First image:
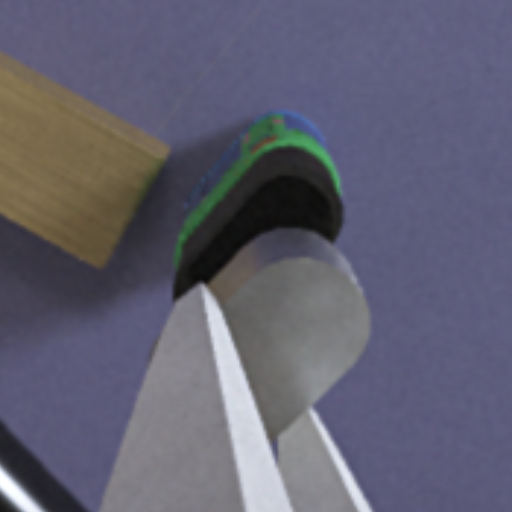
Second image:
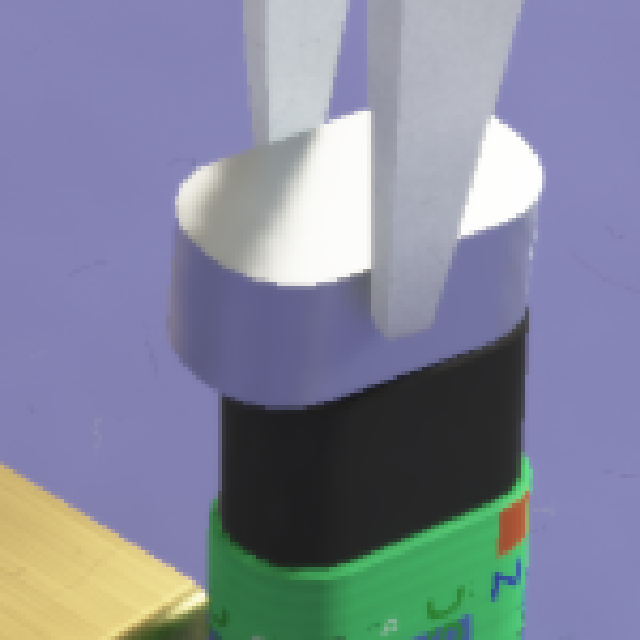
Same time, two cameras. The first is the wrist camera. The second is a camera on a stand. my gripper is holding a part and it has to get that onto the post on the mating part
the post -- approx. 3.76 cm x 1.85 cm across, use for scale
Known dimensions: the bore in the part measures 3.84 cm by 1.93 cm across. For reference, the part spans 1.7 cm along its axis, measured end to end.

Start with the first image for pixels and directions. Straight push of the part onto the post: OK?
No. Tilt the part's back end 3 degrees left and 3 degrees toward the camera, pivoting on its leading end. Roll it 3 degrees counterclockwise, as seen from its back end. Shift the part 1.5 mm right and 11.1 mm toward the camera. Then slide it straight on.
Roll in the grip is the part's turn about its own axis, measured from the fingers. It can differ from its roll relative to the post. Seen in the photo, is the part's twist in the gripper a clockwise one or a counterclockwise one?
It's a counterclockwise twist.
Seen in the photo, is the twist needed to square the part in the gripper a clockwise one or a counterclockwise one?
It's a clockwise twist.
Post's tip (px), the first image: (257, 254)
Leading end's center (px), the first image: (250, 329)
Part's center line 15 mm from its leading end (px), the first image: (256, 362)
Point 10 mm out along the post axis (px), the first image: (258, 268)
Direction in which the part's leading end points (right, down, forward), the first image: [0.00, -0.19, 0.98]
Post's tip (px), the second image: (375, 336)
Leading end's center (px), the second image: (347, 314)
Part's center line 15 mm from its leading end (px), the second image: (357, 207)
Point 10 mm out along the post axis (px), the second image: (377, 263)
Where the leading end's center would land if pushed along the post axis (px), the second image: (344, 390)
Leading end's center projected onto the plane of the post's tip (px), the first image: (250, 311)
